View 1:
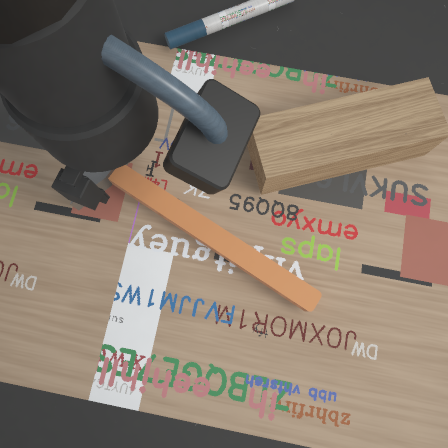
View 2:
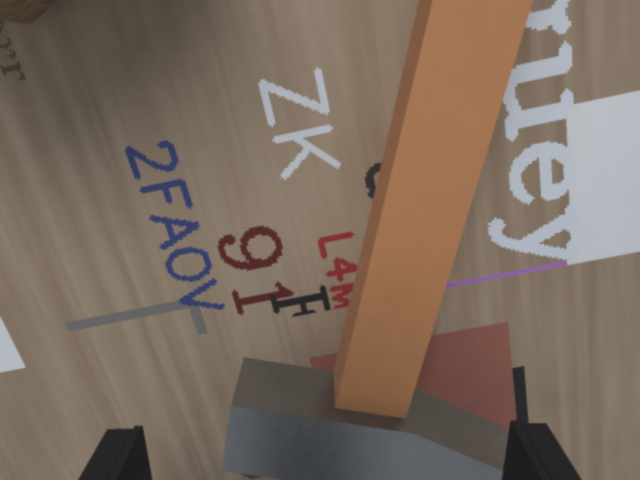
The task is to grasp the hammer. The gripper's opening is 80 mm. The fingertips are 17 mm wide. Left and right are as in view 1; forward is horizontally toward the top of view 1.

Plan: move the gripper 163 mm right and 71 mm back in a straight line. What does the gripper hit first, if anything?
The block
